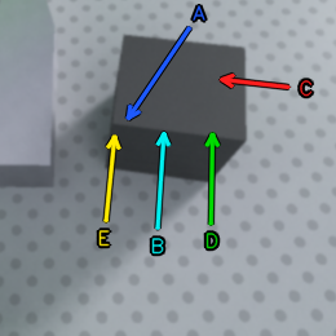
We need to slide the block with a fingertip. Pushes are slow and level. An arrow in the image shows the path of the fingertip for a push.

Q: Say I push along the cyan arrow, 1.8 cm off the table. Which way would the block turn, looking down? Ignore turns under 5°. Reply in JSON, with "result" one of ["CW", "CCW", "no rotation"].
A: {"result": "no rotation"}
